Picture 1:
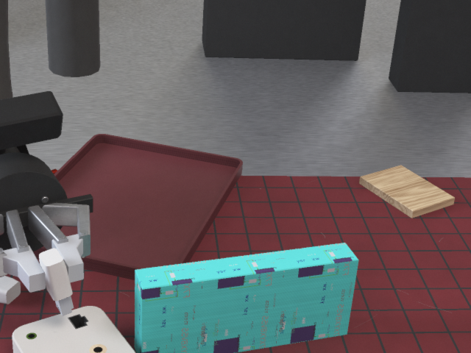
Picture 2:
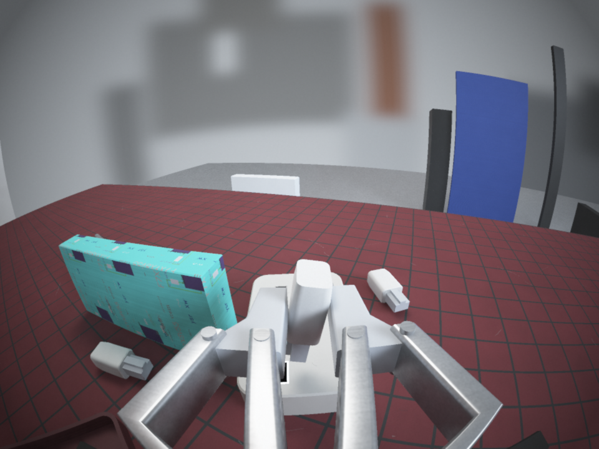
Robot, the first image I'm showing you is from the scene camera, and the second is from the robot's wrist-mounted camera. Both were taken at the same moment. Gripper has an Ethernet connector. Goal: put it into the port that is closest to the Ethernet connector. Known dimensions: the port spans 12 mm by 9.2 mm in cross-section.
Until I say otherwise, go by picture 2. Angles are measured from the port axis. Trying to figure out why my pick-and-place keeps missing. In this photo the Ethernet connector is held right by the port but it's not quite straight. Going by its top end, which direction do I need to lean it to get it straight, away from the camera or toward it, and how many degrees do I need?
Away from the camera, 2°
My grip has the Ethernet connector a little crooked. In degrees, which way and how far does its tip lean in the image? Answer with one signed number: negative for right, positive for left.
9°
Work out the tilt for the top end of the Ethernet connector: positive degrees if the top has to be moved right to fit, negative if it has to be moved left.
-9°
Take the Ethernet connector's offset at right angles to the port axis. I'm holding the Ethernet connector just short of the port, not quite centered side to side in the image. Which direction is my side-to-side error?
Rightward.
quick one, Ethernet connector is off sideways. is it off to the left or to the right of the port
to the right
